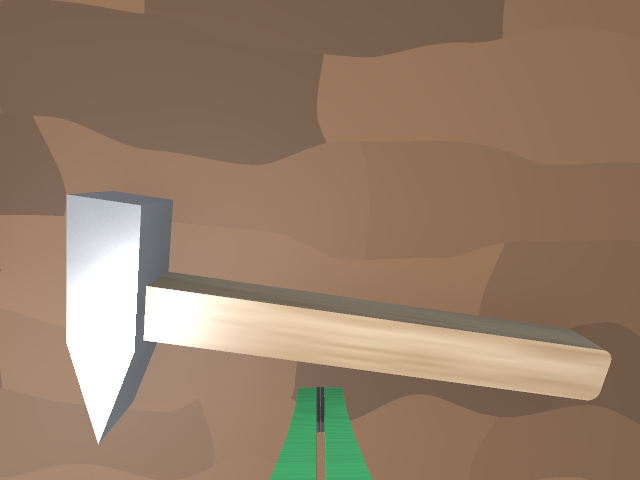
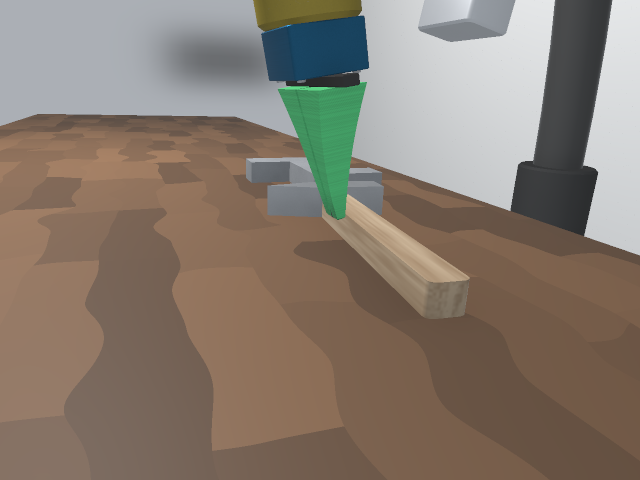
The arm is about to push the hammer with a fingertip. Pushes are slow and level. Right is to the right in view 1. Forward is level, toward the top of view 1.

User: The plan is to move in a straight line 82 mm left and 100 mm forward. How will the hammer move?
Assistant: It slides, and turns counterclockwise by about 15° (seen from above).

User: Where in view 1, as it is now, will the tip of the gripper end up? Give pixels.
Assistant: [75, 124]

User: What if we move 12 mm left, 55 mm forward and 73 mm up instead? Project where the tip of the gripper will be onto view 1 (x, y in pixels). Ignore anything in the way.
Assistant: [237, 377]

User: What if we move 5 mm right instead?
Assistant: [333, 391]

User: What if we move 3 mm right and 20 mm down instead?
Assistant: [326, 363]

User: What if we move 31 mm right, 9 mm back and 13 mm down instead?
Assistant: [390, 390]

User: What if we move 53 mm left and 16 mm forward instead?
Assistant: [183, 355]
